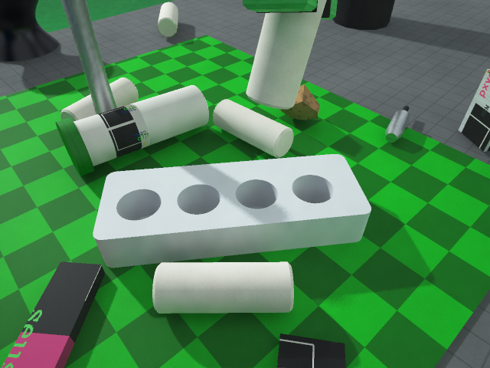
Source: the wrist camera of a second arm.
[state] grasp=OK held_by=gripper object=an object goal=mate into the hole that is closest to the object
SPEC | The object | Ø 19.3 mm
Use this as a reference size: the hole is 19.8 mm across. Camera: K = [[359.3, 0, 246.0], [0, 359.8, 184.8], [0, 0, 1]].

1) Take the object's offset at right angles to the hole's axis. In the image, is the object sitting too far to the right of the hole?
Yes

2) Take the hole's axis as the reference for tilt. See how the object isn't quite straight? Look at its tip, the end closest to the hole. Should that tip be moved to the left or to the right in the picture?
Right

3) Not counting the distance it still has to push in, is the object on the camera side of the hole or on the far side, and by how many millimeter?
On the far side, 4.9 mm.

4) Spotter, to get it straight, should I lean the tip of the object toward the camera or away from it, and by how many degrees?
Away from the camera, 17°

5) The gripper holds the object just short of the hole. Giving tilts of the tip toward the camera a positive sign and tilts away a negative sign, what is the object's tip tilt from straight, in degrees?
+17°

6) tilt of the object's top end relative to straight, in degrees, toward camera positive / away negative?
-17°
